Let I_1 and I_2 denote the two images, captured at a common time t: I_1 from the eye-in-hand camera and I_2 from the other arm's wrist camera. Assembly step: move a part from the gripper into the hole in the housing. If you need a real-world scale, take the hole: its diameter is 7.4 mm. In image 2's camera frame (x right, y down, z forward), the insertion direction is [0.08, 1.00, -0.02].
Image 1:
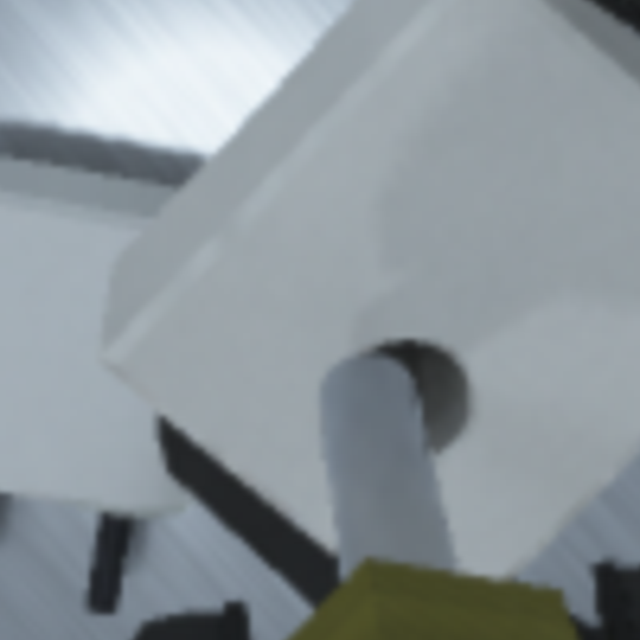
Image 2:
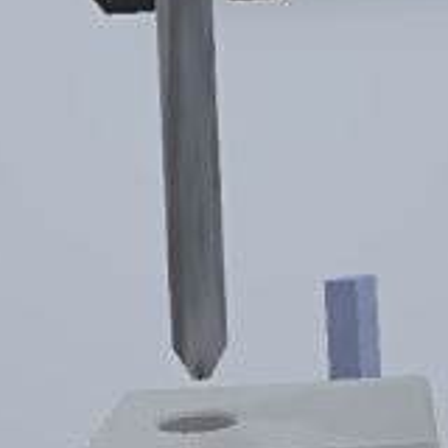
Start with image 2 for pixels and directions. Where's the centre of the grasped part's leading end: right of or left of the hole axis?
right
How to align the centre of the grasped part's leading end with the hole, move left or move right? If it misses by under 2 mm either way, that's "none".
none
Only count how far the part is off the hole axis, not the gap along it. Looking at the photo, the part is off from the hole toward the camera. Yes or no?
No
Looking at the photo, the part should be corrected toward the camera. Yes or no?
Yes
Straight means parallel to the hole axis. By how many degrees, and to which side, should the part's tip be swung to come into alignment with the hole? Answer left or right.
2 degrees, right
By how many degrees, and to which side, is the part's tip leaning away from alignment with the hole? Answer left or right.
2 degrees, left
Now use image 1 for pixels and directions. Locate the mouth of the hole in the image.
(406, 404)
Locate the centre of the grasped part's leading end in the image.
(364, 381)
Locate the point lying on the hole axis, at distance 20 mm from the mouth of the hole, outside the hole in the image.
(421, 537)
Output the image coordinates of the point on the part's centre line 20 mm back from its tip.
(387, 509)
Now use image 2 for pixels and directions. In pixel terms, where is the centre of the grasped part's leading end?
(201, 377)
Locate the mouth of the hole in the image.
(196, 421)
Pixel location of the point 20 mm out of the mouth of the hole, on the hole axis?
(179, 212)
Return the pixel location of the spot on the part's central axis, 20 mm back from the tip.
(191, 172)
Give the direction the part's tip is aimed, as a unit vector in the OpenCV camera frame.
[0.04, 1.00, 0.00]
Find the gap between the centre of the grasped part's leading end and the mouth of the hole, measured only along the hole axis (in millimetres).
3.4
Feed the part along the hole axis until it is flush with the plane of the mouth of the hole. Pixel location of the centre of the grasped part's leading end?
(204, 411)
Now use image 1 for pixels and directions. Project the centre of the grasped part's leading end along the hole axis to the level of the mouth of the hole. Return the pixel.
(362, 361)
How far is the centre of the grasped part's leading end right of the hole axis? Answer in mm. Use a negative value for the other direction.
-2.2
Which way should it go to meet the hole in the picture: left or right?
Right
